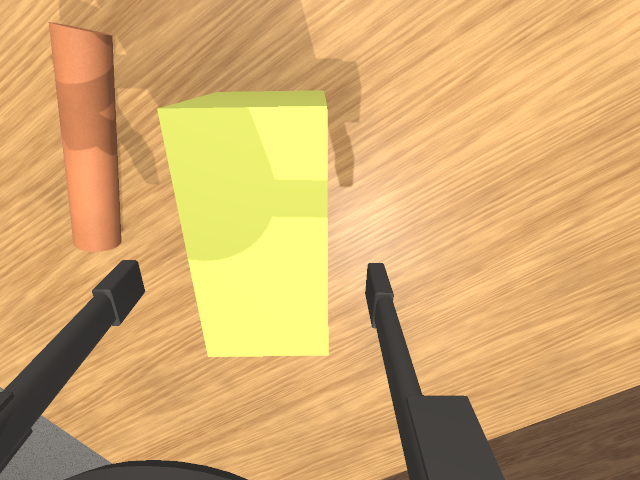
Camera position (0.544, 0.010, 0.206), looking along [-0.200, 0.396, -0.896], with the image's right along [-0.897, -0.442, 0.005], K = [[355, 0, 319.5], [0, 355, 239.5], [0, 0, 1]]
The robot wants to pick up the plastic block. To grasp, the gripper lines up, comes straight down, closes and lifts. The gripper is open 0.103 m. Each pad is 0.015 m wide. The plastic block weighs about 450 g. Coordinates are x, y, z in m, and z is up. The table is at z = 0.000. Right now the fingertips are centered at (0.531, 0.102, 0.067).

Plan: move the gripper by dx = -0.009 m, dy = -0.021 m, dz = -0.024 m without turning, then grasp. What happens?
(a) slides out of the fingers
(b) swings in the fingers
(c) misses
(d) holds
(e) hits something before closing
d
